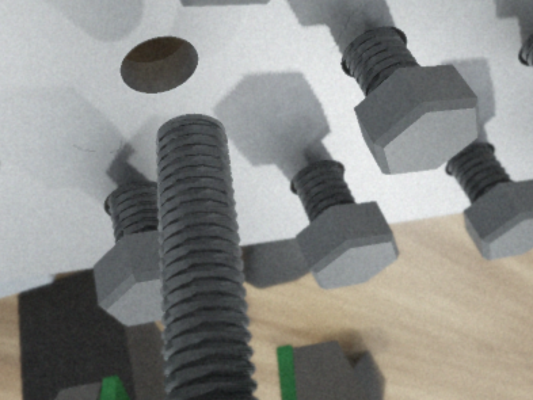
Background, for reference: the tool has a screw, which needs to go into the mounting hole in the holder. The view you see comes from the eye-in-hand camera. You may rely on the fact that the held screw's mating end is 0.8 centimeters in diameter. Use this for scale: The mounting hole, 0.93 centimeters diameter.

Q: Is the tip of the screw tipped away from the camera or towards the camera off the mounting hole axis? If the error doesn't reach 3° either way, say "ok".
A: ok
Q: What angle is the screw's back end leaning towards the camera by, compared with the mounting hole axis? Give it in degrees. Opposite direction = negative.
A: -1
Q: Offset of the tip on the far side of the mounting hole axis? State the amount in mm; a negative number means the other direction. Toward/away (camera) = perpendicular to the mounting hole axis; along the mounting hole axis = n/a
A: 3
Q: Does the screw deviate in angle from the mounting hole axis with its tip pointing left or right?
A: right
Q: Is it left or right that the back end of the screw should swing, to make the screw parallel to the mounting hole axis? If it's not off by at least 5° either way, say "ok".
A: right
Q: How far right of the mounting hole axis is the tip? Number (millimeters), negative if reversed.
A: 1
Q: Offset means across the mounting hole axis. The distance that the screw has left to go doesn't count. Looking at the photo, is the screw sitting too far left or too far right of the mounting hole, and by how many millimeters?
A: Too far right, 1 mm
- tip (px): (191, 133)
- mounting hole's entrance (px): (159, 65)
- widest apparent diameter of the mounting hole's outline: 80 px
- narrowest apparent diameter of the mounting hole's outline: 55 px
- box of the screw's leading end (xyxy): [156, 112, 225, 153]
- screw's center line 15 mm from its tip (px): (201, 265)
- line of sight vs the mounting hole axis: 46°
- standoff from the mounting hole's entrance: 8 mm
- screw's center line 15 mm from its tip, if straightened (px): (228, 257)
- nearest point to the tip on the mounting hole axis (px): (175, 119)
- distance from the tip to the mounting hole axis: 3 mm
